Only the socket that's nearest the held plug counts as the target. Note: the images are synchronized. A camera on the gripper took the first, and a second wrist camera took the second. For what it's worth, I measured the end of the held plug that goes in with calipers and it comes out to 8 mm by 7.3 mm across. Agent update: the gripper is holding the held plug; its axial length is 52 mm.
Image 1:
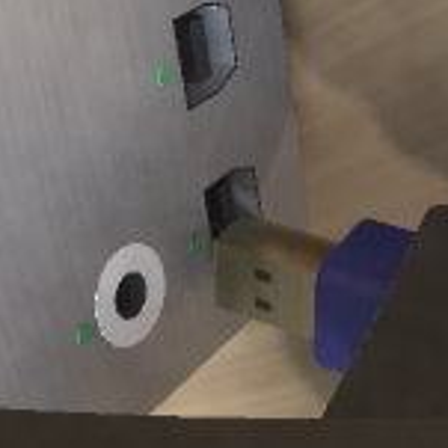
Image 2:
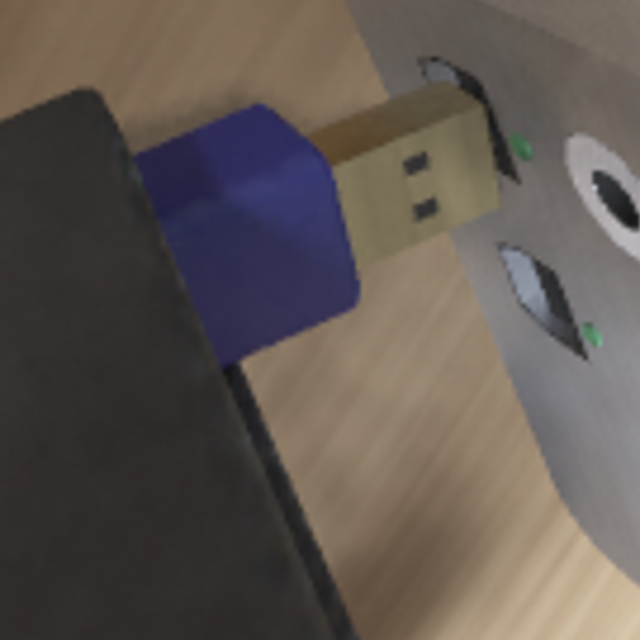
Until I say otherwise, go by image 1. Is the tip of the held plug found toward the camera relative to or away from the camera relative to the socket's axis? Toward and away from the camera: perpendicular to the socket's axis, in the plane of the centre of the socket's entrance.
toward
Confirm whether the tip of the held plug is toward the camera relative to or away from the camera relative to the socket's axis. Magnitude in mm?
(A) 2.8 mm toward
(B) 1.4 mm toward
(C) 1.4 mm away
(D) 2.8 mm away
A
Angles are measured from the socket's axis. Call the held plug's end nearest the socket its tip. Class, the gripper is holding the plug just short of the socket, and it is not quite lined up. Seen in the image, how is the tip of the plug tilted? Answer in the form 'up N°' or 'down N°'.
up 6°
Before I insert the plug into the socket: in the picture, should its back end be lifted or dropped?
Lifted
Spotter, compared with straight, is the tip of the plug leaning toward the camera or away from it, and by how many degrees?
Toward the camera, 10°
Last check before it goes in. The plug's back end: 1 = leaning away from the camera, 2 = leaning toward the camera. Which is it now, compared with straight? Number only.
1
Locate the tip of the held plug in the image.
(231, 254)
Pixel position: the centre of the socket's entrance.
(235, 212)
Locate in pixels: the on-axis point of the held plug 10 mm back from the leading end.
(320, 284)
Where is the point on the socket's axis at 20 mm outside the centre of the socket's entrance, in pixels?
(403, 244)
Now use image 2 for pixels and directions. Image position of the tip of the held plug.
(468, 134)
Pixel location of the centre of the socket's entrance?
(466, 113)
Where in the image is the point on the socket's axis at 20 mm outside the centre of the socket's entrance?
(243, 274)
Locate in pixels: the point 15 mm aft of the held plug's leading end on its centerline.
(273, 218)
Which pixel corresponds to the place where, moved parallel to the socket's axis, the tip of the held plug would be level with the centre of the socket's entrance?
(497, 114)
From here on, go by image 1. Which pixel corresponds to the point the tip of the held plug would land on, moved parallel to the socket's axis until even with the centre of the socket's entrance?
(211, 250)
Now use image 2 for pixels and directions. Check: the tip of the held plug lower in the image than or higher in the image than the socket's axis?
lower
